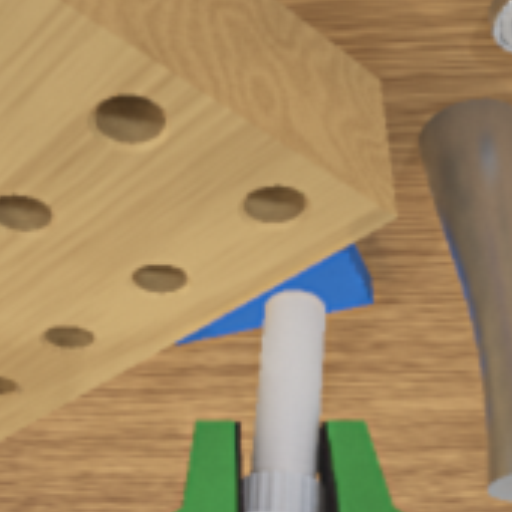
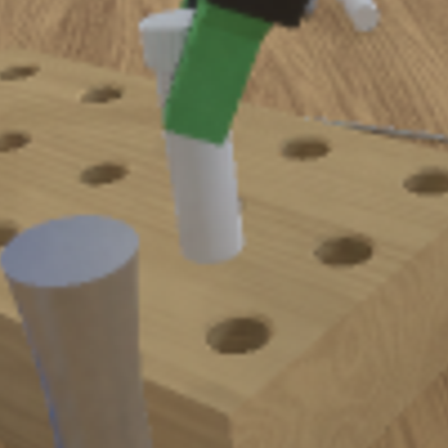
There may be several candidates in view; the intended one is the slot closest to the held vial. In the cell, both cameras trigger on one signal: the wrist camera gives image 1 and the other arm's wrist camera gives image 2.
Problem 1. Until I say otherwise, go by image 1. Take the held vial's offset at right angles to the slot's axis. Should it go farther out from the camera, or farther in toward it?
Farther in toward the camera, 3.6 mm.
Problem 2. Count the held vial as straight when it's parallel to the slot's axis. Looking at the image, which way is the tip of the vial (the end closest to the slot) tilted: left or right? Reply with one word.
right
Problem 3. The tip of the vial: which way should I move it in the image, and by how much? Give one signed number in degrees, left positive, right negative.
6°
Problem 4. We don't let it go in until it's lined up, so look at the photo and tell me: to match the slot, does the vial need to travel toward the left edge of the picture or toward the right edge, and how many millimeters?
Toward the left edge, 3.4 mm
